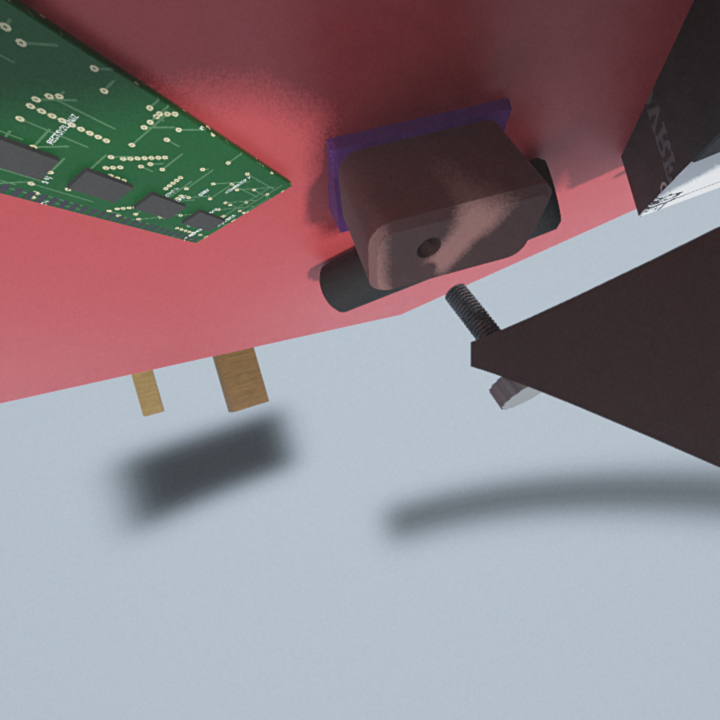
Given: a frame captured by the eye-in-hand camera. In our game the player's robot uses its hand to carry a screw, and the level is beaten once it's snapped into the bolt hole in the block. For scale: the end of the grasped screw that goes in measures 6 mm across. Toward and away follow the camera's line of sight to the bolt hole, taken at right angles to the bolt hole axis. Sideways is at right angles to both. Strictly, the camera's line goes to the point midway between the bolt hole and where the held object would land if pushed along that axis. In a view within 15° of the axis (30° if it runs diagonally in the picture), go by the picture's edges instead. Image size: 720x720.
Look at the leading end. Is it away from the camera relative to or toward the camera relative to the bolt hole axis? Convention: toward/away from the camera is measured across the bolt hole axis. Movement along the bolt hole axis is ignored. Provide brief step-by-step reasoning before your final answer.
Leading end at (454, 291), bolt hole at (429, 248)
Gap along the axis ≈ 11.5 mm
Pushed straight in, it lands at (437, 258)
Its miss has a component of 13.0 px away from the camera
Scale that way ≈ 2.34 px/mm
Offset = 13.0 / 2.34 = 5.6 mm
Final answer: Away

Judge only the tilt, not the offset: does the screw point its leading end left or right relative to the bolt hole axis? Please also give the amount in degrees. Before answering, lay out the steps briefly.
Leading end at (454, 291)
30 mm back along its center line: (532, 391)
If it were straight, that would be at (513, 400)
The difference has a component of 21.6 px right
At about 5.15 px/mm, that's 21.6 / 5.15 = 4.2 mm
Its tail end leans asin(4.2 / 30) = 8° that way, so its leading end points left
Final answer: Left, 8°

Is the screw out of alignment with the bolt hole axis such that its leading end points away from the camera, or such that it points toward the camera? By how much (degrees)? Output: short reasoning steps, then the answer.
If it were straight, the screw would be seen about 60° from end-on
It's seen about 60° from end-on
Its tail end leans 60 - 60 = 0°
Final answer: 0°
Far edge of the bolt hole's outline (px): (432, 255)
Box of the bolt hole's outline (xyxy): [416, 237, 441, 257]
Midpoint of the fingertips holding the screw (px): (492, 354)
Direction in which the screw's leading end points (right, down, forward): [-0.40, -0.78, 0.48]
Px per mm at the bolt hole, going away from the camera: 2.5
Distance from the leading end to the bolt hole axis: 5.6 mm
